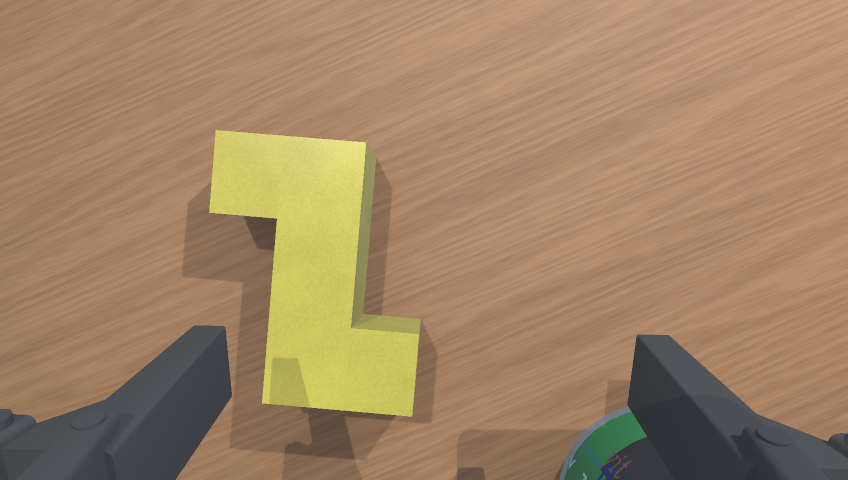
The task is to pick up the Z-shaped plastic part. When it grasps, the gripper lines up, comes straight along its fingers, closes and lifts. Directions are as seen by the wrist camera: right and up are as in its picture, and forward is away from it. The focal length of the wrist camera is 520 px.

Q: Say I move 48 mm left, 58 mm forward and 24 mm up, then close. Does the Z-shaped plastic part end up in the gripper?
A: Yes

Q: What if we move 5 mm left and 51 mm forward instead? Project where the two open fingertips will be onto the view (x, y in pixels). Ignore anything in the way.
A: [269, 327] and [555, 332]

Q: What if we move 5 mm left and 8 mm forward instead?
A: [219, 355] and [599, 363]
